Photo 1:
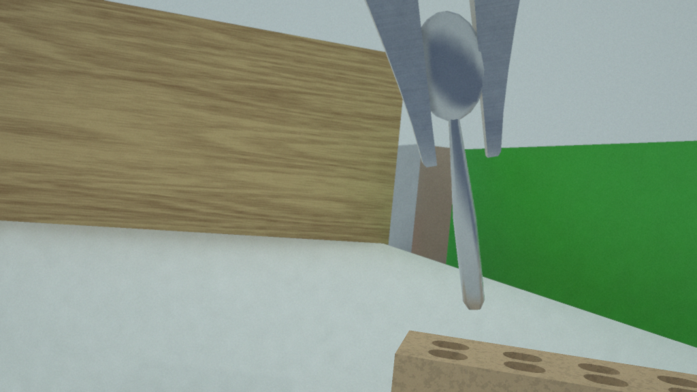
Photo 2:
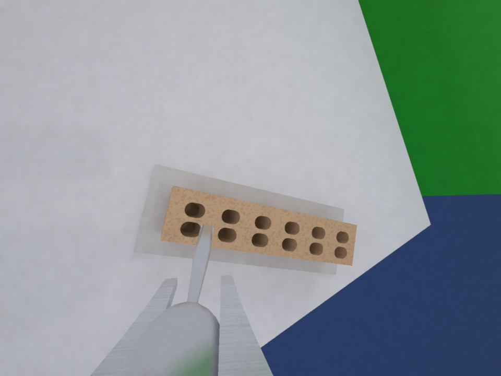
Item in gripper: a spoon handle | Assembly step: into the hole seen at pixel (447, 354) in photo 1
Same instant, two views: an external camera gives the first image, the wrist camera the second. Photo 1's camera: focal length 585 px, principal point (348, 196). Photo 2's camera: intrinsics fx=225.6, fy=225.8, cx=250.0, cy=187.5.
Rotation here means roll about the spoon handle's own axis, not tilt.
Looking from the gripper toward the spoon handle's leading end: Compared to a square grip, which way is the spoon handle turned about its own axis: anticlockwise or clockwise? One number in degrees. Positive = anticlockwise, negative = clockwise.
-13
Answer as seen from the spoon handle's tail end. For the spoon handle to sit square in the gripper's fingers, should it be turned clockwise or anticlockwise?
Anticlockwise
